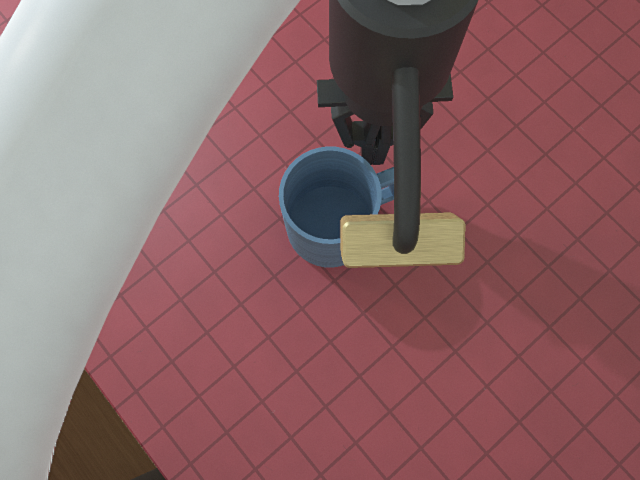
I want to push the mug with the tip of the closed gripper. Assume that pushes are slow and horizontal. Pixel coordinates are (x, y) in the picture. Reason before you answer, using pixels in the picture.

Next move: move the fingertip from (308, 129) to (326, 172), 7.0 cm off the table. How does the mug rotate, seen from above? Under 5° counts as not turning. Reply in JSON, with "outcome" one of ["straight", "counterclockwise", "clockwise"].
Center of mass: (336, 210)
The line of the push goes through the center of mass.
That leaves almost no lever to turn it.
Answer: {"outcome": "straight"}
